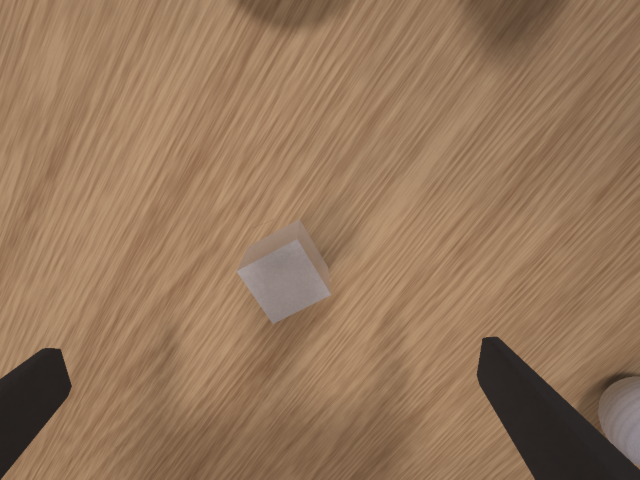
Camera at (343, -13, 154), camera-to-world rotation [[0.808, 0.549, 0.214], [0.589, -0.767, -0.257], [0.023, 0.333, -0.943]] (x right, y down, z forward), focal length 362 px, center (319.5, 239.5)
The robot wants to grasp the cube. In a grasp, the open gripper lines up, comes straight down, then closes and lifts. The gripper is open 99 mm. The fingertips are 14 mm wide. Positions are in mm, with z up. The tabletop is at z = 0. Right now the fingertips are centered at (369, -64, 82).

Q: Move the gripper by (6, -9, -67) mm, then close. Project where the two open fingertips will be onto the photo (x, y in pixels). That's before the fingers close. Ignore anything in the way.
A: (171, 282) and (405, 277)

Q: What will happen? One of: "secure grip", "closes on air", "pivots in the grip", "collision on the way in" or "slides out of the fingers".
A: secure grip
